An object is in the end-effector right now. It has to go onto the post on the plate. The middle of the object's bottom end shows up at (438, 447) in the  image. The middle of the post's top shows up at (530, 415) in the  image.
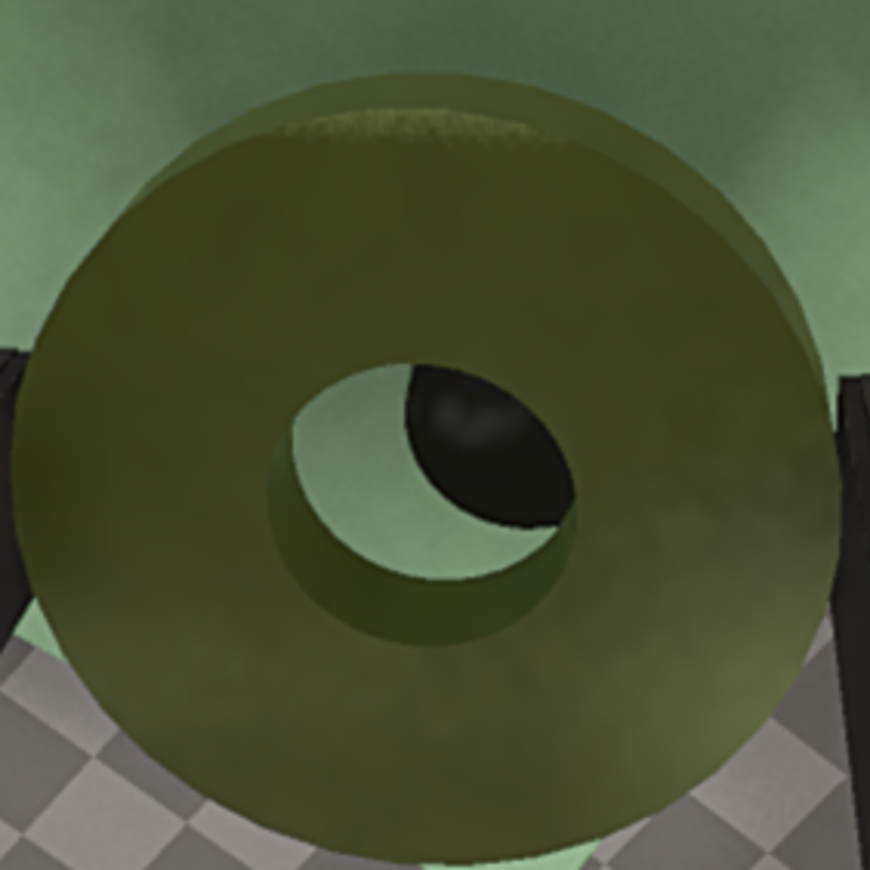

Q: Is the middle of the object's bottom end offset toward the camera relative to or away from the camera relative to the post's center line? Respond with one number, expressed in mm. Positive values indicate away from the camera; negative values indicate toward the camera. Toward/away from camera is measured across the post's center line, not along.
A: -2
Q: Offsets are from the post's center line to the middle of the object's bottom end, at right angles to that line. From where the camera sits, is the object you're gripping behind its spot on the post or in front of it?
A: In front
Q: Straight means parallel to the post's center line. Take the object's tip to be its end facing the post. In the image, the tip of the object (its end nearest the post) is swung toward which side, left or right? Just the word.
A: right
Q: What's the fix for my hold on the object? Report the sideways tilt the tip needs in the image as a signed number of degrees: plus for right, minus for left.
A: -4.1°
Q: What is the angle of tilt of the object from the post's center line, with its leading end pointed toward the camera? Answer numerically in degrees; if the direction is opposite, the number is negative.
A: 0.4
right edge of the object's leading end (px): (829, 486)
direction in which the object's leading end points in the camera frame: [0.06, -0.25, 0.97]
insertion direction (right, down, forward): [-0.01, -0.25, 0.97]
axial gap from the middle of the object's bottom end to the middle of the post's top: 10 mm
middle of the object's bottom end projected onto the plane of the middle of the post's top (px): (446, 380)
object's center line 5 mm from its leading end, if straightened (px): (433, 486)
